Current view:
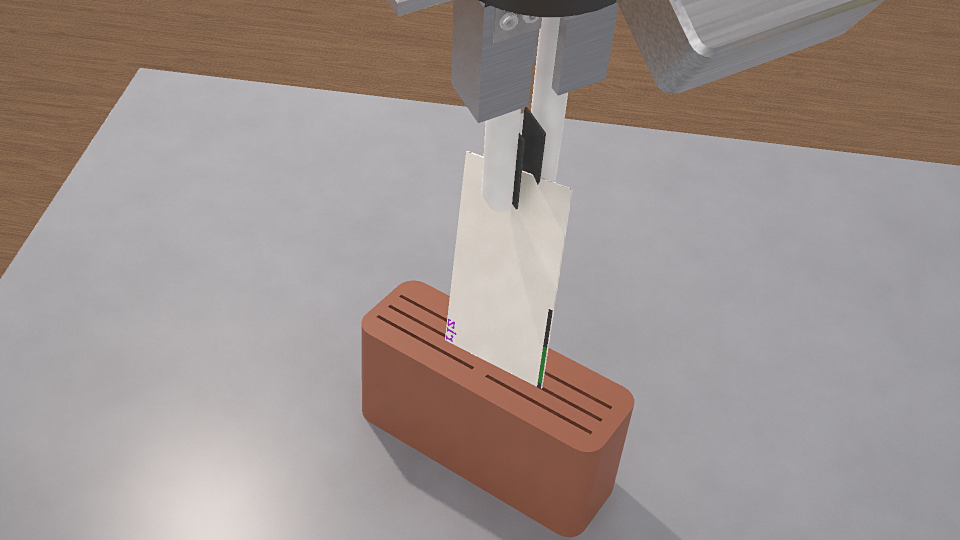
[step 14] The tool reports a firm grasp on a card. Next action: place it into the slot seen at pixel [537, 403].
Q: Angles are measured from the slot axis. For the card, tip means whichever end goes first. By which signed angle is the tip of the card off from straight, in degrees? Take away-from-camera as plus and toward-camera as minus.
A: -20°

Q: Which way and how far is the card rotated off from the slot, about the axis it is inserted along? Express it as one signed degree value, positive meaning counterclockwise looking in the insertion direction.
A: -9°

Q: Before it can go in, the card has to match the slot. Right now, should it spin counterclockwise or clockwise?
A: counterclockwise

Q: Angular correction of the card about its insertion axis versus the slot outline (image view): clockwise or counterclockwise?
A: counterclockwise

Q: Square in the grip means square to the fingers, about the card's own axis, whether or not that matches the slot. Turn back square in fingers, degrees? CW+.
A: +23°

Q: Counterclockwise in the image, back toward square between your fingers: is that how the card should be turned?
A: No

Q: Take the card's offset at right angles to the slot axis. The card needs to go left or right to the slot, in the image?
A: Right

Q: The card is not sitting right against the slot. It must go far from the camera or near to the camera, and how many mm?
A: Far from the camera, by 5.2 mm.

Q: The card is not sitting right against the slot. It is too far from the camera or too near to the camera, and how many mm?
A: Too near to the camera, by 5.2 mm.

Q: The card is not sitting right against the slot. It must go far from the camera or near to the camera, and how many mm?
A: Far from the camera, by 5.2 mm.
